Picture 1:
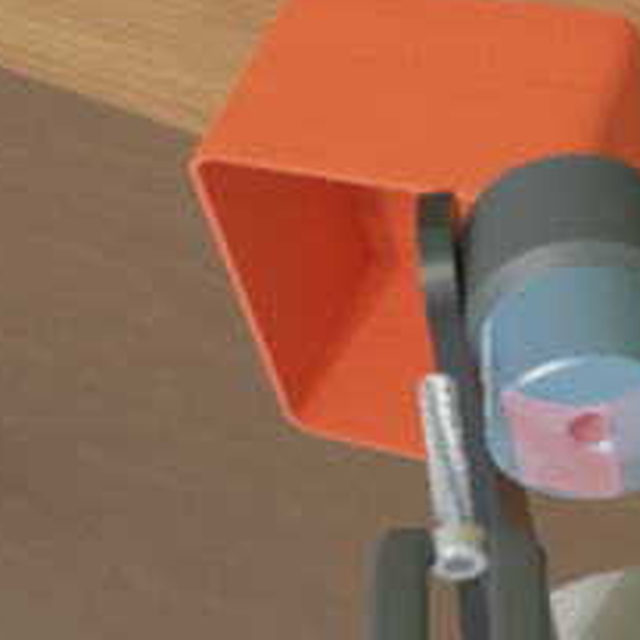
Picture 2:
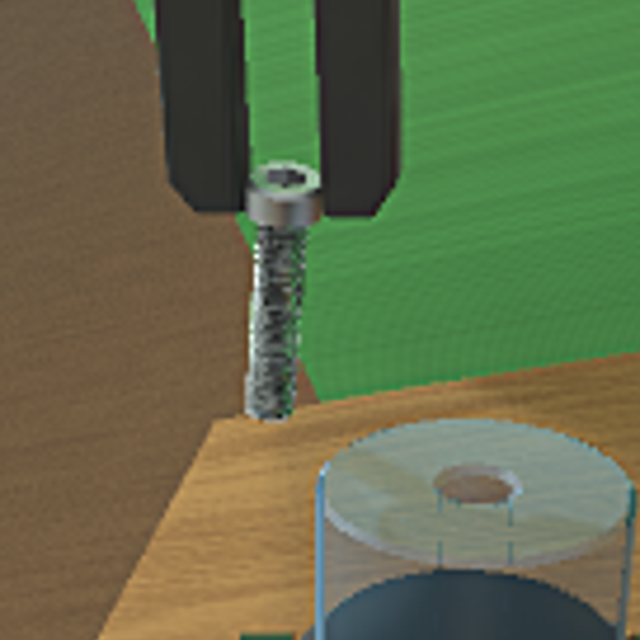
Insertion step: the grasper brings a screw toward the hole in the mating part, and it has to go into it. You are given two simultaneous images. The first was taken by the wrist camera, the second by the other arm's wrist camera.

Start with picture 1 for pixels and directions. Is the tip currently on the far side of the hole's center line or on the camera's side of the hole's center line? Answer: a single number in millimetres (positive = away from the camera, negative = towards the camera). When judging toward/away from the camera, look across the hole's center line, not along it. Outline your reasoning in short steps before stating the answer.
Picture 1: tip at [436, 384], hole at [592, 433]
Picture 2: tip at [270, 410], hole at [477, 483]
Let g be the gap along the axis, d the offset away from picture 1's camera, and s the offset to the right in picture 1
s ≈ -12.8 mm
In picture 1 it looks -5.1 mm out along the axis: 0.78 g + 0.63 d + 0.04 s = -5.1
In picture 2 it looks 3.9 mm out along the axis: 0.89 g - 0.45 d - 0.01 s = 3.9
Solving: g = 0.3 mm, d = -7.7 mm
So: -7.7
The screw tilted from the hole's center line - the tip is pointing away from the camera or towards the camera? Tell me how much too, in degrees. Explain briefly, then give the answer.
If it were straight, the screw would be seen about 49° from end-on
It's seen about 57° from end-on
Its rear end leans 57 - 49 = 8° away from the camera, so its tip points towards the camera
So: Towards, 8°
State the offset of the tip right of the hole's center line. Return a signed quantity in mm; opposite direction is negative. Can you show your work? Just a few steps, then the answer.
Tip at [436, 384], hole at [592, 433]
Gap along the axis ≈ 0.4 mm
Pushed straight in, it lands at [436, 380]
Its miss has a component of 152.1 px left
Scale that way ≈ 11.84 px/mm
Offset = 152.1 / 11.84 = 12.8 mm
So: -12.8
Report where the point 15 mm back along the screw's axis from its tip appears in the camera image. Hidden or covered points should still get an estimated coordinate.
[459, 556]
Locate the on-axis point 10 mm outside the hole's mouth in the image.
[604, 535]
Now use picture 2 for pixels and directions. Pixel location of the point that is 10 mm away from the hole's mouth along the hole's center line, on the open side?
[483, 318]
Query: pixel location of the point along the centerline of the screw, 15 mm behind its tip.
[285, 188]
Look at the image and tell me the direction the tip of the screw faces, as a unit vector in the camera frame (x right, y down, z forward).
[-0.04, 0.77, 0.64]
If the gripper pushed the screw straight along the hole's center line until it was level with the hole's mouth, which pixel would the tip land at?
[270, 415]
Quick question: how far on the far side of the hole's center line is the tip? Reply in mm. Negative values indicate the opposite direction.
8.8
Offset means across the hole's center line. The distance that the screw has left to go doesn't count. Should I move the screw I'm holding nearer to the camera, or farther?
I should move it nearer.
